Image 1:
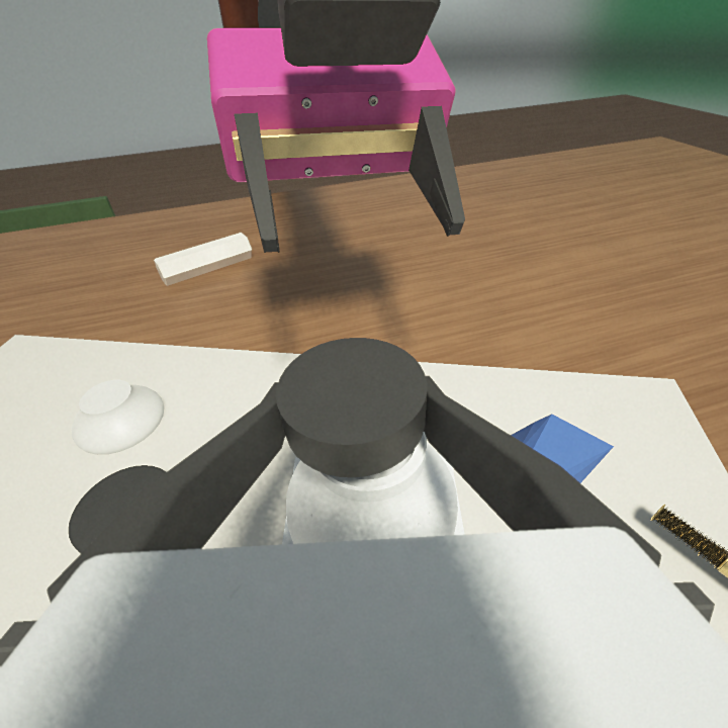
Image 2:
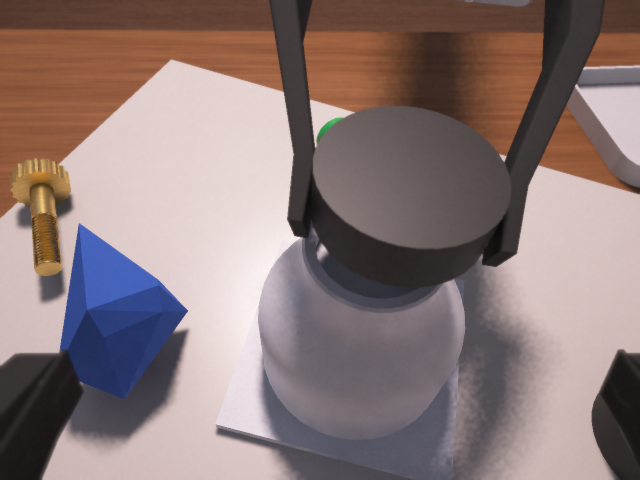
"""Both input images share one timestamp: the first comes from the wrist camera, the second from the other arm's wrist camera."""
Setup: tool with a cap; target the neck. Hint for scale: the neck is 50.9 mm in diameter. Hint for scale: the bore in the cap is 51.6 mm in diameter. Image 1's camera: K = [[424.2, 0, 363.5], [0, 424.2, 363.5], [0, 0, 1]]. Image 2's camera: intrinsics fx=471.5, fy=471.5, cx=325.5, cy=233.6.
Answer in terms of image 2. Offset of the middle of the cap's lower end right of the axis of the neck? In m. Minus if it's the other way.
0.0046
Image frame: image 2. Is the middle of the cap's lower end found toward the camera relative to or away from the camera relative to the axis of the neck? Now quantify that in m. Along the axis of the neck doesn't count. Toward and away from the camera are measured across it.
Away, 0.0028 m
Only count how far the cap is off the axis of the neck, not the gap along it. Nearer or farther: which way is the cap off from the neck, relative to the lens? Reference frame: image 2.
Farther
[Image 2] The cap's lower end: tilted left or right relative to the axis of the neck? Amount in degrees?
Left, 1 degree
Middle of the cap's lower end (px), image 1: (354, 417)
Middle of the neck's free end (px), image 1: (367, 437)
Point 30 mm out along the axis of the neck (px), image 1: (365, 388)
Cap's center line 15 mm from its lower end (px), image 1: (352, 391)
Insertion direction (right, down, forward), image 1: [0.04, 0.75, 0.66]
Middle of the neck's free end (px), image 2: (376, 244)
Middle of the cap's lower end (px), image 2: (399, 211)
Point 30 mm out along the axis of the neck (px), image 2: (390, 184)
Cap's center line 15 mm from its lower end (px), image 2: (408, 178)
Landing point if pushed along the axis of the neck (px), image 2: (391, 241)
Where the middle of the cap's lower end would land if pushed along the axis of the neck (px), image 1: (356, 443)
